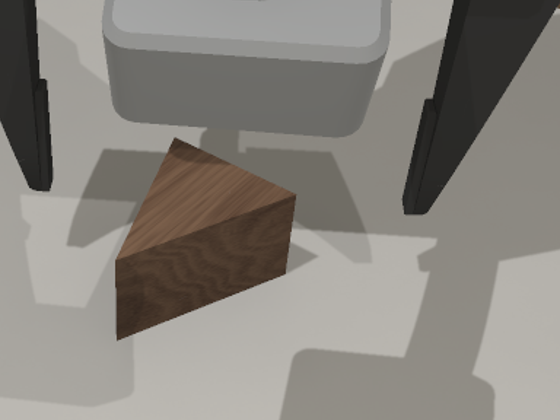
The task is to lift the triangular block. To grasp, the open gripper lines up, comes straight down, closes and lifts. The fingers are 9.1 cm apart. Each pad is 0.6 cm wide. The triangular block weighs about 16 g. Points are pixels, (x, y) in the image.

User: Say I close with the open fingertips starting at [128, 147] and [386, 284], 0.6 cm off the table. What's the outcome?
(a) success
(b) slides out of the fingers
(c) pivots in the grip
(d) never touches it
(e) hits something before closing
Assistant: d
